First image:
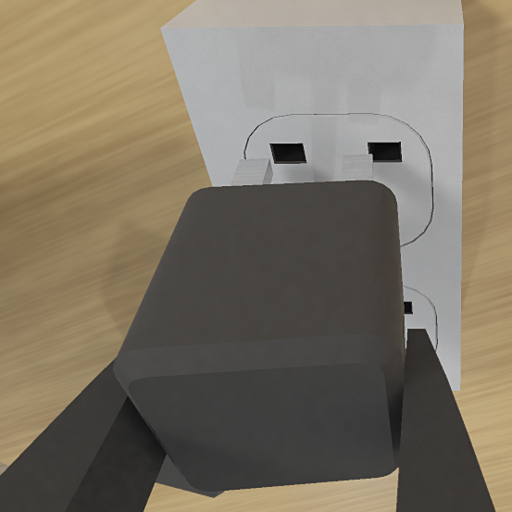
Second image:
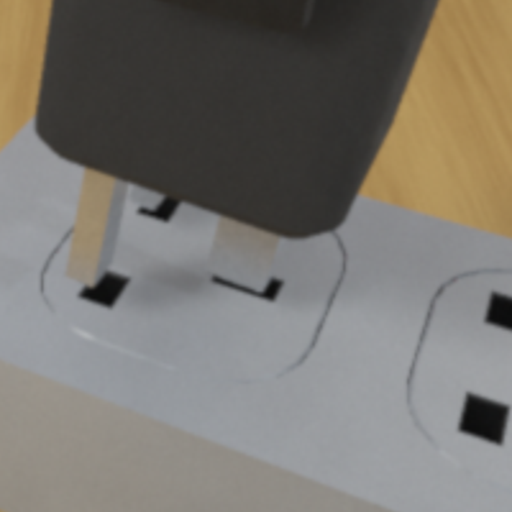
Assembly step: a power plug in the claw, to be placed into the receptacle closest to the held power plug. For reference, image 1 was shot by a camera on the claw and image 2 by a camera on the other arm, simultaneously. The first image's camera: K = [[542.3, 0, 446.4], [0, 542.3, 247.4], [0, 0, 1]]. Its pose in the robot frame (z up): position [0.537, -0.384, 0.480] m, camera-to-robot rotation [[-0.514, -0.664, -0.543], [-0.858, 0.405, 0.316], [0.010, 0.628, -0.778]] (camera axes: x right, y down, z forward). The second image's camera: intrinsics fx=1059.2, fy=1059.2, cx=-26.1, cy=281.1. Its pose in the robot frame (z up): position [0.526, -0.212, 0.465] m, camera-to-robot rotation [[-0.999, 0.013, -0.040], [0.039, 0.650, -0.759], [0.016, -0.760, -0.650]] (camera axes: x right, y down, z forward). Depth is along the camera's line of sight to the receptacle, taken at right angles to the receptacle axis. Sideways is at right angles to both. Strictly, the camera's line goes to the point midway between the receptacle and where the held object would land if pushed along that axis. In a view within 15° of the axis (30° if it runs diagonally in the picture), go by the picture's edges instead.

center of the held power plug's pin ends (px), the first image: (314,198)
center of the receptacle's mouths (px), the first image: (342,188)
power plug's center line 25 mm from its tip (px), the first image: (303,273)
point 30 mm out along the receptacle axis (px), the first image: (320,271)
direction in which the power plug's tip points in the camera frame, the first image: [-0.09, -0.66, 0.75]
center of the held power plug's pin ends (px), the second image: (184,257)
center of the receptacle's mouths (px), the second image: (196,264)
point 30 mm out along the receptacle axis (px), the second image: (232,78)
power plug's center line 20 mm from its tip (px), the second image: (218,128)
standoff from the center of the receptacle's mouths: 5.0 mm
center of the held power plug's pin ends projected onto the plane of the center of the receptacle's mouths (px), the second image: (179,285)
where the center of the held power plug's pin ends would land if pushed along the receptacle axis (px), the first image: (318,186)
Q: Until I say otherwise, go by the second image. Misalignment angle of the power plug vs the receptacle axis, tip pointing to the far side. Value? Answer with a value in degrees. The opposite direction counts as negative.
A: -3.9
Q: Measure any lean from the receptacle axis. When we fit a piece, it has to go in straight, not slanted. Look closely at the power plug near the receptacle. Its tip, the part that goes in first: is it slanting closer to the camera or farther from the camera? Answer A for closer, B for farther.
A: A
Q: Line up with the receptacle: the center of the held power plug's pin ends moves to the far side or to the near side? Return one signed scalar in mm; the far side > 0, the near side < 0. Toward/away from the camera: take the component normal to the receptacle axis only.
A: 5.3
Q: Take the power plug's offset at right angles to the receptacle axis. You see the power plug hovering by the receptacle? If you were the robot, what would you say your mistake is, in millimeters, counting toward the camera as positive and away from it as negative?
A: +5.3 mm
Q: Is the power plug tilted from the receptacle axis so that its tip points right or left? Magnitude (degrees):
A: left, 3.4 degrees
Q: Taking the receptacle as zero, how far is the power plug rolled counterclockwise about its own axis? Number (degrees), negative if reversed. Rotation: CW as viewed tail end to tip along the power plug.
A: -0.9
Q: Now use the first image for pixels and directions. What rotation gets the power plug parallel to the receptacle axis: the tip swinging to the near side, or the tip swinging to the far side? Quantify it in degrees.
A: far side, 0.6 degrees
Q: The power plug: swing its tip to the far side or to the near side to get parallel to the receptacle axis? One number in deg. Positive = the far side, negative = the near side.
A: 0.6
